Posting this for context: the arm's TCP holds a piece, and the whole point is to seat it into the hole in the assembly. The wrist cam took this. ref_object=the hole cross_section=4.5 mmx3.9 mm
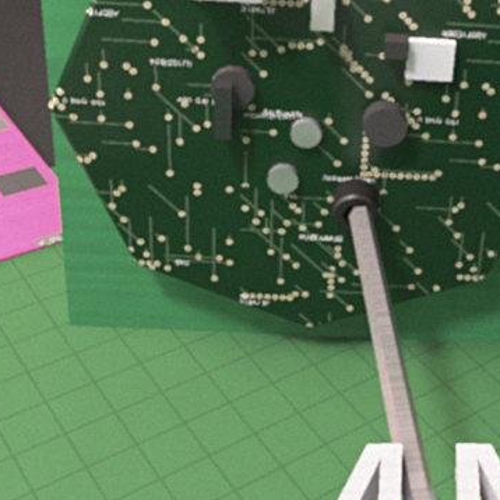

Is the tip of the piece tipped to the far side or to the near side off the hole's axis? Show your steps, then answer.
If it were straight, the piece would be seen about 35° from end-on
It's seen about 32° from end-on
Its rear end leans 35 - 32 = 3° to the near side, so its tip points to the far side
So: far side
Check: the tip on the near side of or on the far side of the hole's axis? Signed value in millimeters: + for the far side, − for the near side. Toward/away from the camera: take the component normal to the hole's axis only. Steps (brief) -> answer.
Tip at [360, 214], hole at [355, 215]
Gap along the axis ≈ 1.5 mm
Pushed straight in, it lands at [360, 209]
Its miss has a component of 6.8 px to the near side
Scale that way ≈ 5.07 px/mm
Offset = 6.8 / 5.07 = 1.3 mm
So: -1.3
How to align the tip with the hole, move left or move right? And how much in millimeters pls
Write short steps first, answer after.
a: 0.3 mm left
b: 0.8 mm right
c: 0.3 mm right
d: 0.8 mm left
Tip at [360, 214], hole at [355, 215]
Gap along the axis ≈ 1.5 mm
Pushed straight in, it lands at [360, 209]
Its miss has a component of 5.0 px right
Scale that way ≈ 6.11 px/mm
Offset = 5.0 / 6.11 = 0.8 mm
So: d
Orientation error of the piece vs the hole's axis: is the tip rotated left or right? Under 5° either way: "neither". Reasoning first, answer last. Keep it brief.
Tip at [360, 214]
50 mm back along its center line: [405, 434]
If it were straight, that would be at [351, 452]
The difference has a component of 53.1 px right
At about 8.29 px/mm, that's 53.1 / 8.29 = 6.4 mm
Its rear end leans asin(6.4 / 50) = 7° that way, so its tip points left
So: left
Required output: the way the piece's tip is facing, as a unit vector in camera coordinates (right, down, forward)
[-0.16, -0.41, 0.90]
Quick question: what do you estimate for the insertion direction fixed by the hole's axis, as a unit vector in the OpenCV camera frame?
[-0.03, -0.45, 0.89]
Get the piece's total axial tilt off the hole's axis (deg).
8°
